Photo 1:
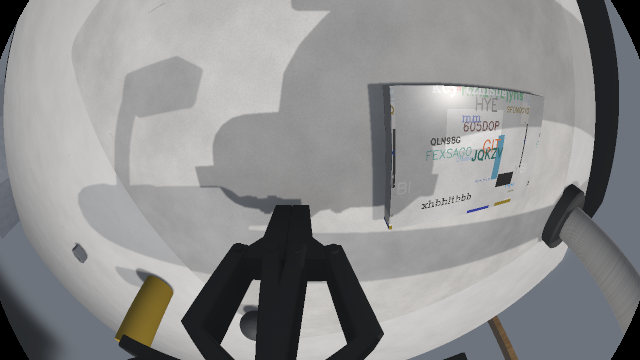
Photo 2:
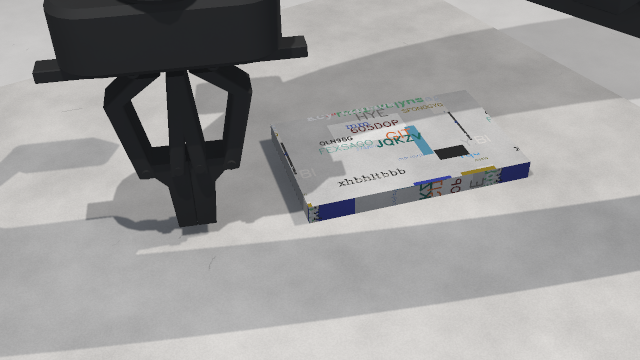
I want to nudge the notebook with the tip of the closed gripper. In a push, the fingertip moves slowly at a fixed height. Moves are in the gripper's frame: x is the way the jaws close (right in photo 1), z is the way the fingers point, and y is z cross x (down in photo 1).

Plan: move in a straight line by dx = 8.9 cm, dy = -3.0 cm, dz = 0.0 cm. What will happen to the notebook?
It slides along with almost no turn.

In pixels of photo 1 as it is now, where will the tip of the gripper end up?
(446, 166)
